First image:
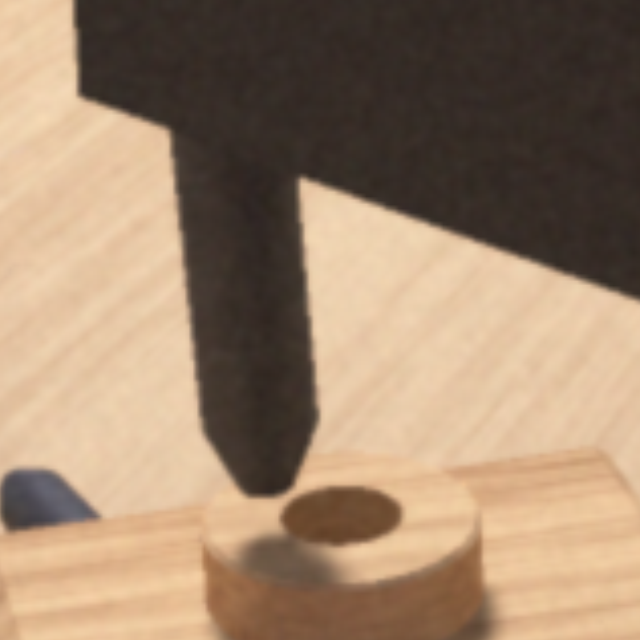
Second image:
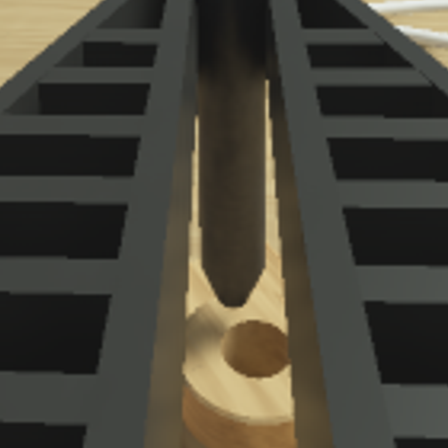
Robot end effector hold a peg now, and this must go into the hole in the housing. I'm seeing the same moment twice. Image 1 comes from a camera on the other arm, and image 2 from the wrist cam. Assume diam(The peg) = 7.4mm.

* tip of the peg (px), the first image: (266, 485)
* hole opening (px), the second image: (256, 348)
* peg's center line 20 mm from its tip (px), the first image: (237, 191)
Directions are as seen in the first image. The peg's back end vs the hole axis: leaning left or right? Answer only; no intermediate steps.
left
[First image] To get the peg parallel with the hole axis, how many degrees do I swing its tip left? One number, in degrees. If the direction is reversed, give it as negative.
2.1
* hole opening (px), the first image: (341, 515)
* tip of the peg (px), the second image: (232, 296)
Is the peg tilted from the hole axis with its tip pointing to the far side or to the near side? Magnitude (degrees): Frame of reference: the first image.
near side, 1.1°
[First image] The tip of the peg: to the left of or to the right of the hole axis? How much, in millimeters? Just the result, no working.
left, 5 mm
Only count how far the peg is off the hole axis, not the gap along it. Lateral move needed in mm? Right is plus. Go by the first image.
5 mm
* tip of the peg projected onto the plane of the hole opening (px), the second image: (232, 318)
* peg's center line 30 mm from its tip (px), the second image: (231, 51)
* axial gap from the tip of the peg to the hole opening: 3 mm
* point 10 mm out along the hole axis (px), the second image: (255, 270)
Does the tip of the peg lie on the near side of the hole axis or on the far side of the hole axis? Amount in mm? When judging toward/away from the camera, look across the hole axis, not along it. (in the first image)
near side, 1 mm
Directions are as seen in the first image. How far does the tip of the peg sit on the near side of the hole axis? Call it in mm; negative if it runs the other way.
1
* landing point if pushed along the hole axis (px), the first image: (268, 526)
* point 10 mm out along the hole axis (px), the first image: (335, 375)
